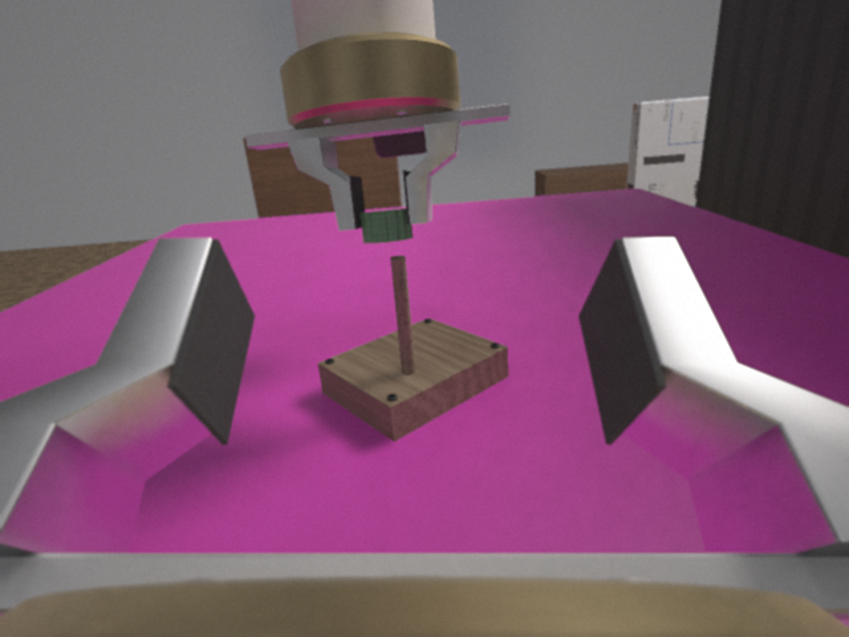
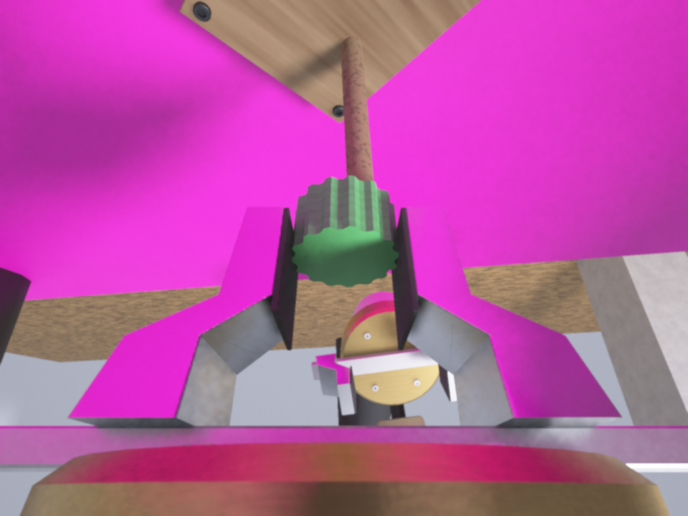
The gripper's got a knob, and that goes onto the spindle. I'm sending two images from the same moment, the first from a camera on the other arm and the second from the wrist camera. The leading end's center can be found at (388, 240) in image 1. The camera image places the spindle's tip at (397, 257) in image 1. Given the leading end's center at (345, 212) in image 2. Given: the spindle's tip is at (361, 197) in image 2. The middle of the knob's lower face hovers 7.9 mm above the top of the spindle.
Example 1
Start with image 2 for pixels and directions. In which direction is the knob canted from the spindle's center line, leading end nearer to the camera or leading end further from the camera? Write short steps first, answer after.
If it were straight, the knob would be seen about 57° from end-on
It's seen about 48° from end-on
Its tail end leans 57 - 48 = 9° nearer to the camera, so its leading end points further from the camera
So: further
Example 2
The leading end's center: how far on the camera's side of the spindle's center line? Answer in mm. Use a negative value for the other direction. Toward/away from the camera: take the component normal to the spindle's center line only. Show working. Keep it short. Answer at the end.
Image 2: leading end at (345, 212), spindle at (361, 197)
Image 1: leading end at (388, 240), spindle at (397, 257)
Let g be the gap along the axis, d the offset away from image 2's camera, and s the offset to the right in image 2
s ≈ -4.7 mm
In image 2 it looks 3.6 mm out along the axis: 0.82 g + 0.58 d + 0.02 s = 3.6
In image 1 it looks 9.1 mm out along the axis: 0.96 g - 0.26 d - 0.03 s = 9.1
Solving: g = 8.0 mm, d = -4.9 mm
So: +4.9
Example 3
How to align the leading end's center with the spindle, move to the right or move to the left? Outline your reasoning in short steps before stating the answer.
Leading end at (345, 212), spindle at (361, 197)
Gap along the axis ≈ 7.9 mm
Pushed straight on, it lands at (344, 188)
Its miss has a component of 16.7 px to the left
Scale that way ≈ 3.58 px/mm
Offset = 16.7 / 3.58 = 4.7 mm
So: right
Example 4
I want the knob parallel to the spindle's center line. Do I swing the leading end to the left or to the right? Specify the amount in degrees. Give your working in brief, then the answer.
Leading end at (345, 212)
10 mm back along its center line: (345, 243)
If it were straight, that would be at (346, 246)
The difference has a component of 1.0 px to the left
At about 4.01 px/mm, that's 1.0 / 4.01 = 0.2 mm
Its tail end leans asin(0.2 / 10) = 1° that way, so its leading end points to the right
So: 1 degree left
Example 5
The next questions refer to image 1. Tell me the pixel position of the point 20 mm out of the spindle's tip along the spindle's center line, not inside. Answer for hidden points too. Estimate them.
(394, 218)
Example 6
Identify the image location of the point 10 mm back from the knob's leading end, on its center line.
(386, 220)
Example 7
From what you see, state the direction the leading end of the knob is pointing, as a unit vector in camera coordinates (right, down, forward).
[0.09, 0.97, 0.22]
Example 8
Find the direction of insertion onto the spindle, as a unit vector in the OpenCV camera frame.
[0.08, 0.93, 0.37]
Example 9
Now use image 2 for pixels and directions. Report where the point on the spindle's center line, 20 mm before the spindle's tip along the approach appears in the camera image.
(365, 260)
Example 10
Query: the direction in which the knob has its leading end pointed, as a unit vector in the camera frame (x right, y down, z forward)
[0.00, -0.83, 0.56]
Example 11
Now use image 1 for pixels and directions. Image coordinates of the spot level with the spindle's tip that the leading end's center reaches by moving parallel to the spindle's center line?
(389, 255)
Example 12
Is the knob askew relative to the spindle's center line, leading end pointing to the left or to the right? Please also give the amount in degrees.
0 degrees
